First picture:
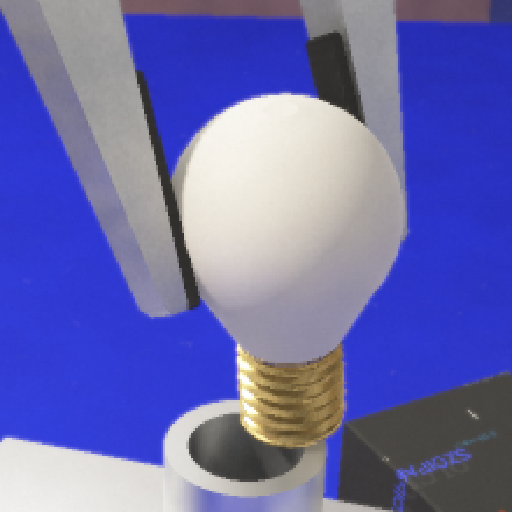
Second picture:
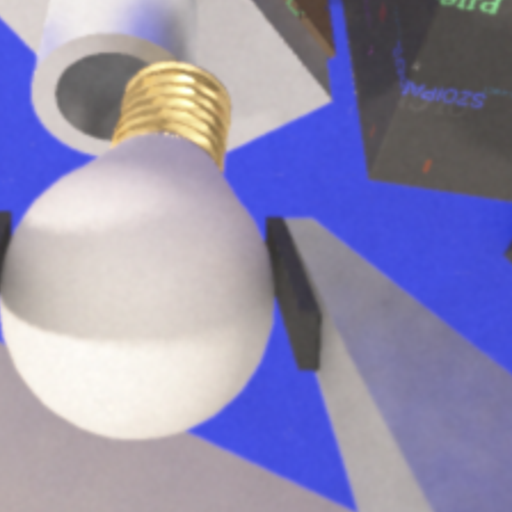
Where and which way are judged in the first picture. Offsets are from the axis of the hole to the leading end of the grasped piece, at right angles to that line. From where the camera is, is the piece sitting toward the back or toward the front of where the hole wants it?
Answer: back

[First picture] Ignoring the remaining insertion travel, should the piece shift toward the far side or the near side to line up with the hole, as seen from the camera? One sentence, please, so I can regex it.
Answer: It should shift toward the near side.

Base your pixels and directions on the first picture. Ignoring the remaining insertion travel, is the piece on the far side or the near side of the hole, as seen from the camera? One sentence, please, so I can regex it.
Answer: It is on the far side.

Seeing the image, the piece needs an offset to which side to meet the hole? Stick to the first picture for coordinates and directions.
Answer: The left

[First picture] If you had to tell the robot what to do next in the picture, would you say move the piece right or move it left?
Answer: I'd say move it left.

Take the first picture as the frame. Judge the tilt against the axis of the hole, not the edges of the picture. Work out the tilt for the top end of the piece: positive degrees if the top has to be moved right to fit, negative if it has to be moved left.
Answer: +5°

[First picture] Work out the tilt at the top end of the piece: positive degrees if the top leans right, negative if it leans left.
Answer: -5°

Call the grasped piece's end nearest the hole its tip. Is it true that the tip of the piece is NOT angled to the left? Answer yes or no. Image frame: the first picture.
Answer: yes

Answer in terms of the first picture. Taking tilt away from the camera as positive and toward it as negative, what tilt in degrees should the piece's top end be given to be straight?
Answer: +4°
